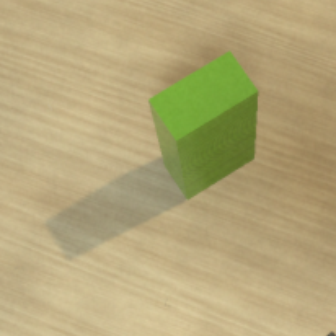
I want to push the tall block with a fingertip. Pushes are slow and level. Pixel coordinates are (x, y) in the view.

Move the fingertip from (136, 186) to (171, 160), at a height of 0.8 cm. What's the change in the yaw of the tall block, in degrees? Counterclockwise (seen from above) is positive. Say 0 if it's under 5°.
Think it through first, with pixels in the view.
In the view, it goes mostly right.
The center of mass is at (206, 132). Projected to the push's height, it's at (209, 157).
The push's line passes above the center of mass.
Pushing right, above the center of mass, turns it clockwise.
Answer: -8
